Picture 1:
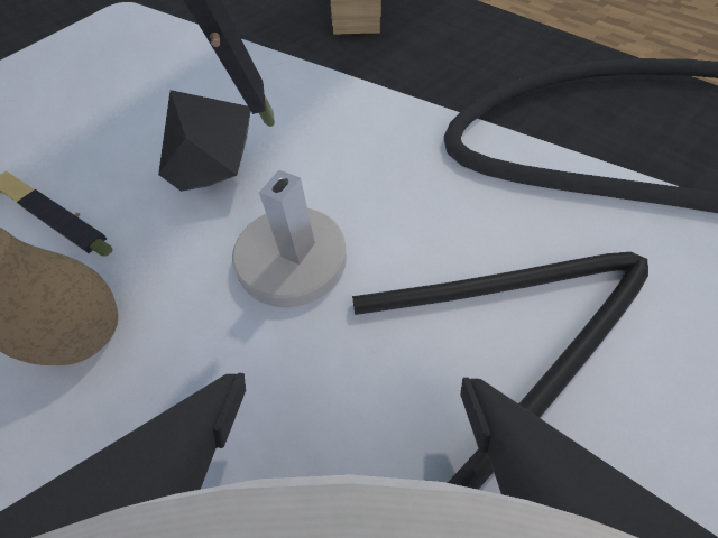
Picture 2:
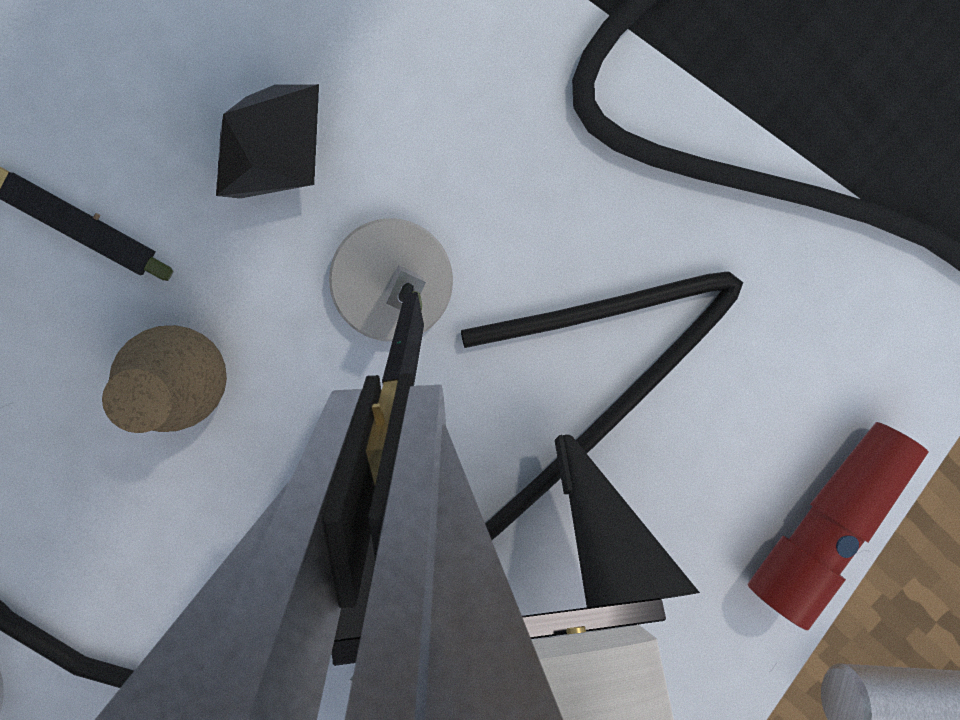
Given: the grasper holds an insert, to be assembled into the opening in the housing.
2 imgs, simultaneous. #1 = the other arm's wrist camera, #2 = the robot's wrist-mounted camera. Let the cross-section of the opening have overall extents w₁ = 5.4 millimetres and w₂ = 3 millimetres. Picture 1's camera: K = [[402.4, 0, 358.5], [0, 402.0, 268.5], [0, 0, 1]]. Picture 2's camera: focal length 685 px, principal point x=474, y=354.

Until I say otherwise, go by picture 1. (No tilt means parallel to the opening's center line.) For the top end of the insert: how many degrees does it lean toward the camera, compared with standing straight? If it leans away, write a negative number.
+11°
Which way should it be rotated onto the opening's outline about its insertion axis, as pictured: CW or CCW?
CW
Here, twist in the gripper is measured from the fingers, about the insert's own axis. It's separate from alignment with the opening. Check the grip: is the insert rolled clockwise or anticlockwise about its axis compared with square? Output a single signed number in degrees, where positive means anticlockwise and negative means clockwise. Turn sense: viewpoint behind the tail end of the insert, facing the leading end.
+6
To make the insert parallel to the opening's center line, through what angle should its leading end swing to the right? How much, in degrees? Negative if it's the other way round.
-11
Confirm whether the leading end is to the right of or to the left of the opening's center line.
right
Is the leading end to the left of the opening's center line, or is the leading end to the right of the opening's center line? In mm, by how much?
right, 2 mm
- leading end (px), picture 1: x=270, y=120
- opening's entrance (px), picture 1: x=280, y=185
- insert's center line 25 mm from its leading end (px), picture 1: x=215, y=21
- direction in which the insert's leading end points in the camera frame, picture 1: [0.17, 0.33, 0.93]
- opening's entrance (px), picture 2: x=406, y=292
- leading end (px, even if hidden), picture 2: x=416, y=298
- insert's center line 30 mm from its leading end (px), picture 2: x=405, y=351
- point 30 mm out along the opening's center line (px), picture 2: x=410, y=305
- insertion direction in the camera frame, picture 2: [-0.13, -0.18, 0.98]
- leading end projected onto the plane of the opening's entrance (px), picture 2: x=413, y=291
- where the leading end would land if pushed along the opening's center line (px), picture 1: x=287, y=183
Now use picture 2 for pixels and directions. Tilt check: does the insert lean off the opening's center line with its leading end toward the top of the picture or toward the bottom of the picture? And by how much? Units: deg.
up, 14°
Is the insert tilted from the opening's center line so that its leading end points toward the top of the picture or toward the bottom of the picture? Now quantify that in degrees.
up, 14°
